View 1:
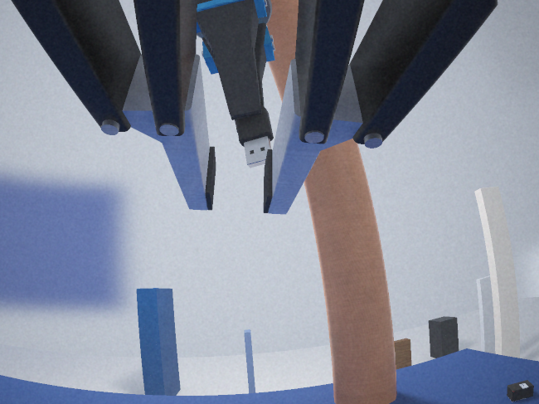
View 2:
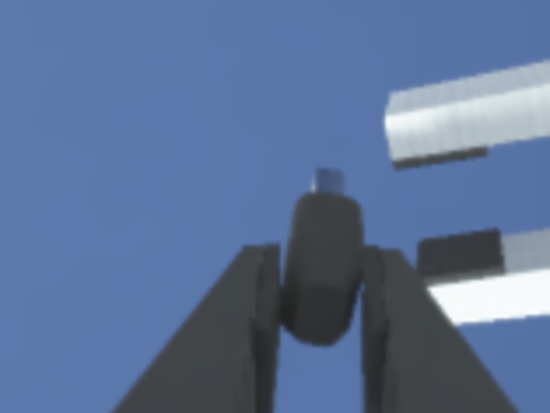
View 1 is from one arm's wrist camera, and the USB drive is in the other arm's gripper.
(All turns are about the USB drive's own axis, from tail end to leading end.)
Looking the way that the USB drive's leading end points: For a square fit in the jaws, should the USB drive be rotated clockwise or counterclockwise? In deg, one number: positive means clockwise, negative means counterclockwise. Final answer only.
-9.4
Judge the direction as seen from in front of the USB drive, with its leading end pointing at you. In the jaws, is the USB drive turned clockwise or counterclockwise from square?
counterclockwise
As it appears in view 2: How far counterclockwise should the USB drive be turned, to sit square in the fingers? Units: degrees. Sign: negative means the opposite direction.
9.4
